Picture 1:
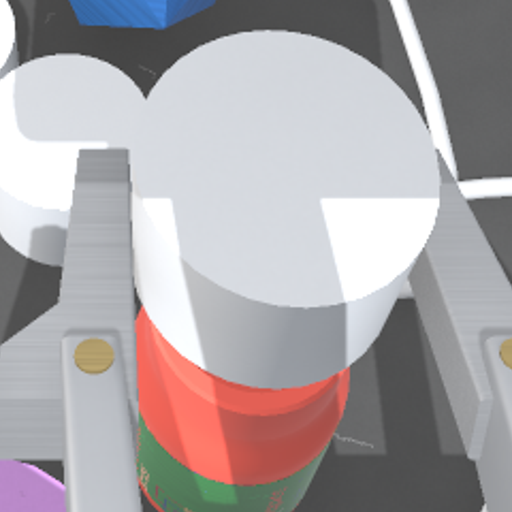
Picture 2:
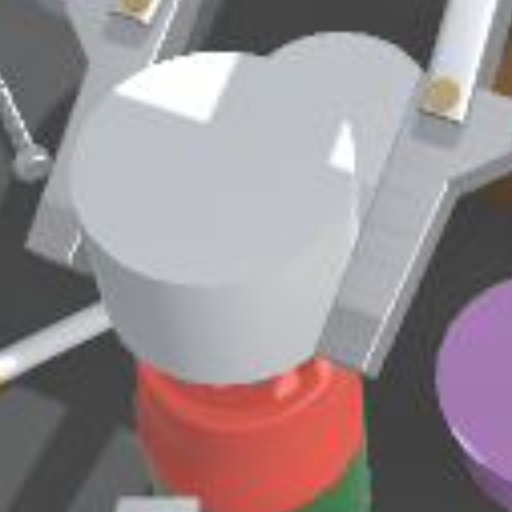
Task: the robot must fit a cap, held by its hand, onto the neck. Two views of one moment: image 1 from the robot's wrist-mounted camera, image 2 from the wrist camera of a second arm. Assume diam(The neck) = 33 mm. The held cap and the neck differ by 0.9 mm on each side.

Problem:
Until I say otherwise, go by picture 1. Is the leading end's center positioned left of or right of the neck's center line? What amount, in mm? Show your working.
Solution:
Leading end at [260, 250], neck at [252, 303]
Gap along the axis ≈ 19.4 mm
Pushed straight on, it lands at [248, 304]
Its miss has a component of 3.9 px left
Scale that way ≈ 6.51 px/mm
Offset = 3.9 / 6.51 = 0.6 mm
Answer: 0.6 mm left
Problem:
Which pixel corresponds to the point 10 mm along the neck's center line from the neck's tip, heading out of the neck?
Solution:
[259, 276]
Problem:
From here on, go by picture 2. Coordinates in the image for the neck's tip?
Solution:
[236, 332]
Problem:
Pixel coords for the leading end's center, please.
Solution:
[230, 269]
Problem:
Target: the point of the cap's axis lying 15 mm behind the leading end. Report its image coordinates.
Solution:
[221, 214]
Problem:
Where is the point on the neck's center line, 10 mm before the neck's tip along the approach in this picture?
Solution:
[231, 300]
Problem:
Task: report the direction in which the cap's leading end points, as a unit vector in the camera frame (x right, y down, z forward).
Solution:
[0.04, 0.61, 0.79]
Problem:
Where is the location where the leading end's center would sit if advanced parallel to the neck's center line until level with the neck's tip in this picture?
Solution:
[241, 332]
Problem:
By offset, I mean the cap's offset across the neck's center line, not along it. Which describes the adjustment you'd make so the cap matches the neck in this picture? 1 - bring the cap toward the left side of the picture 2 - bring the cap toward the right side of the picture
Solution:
1
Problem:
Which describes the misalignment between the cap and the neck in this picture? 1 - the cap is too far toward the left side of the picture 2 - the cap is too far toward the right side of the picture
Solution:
2
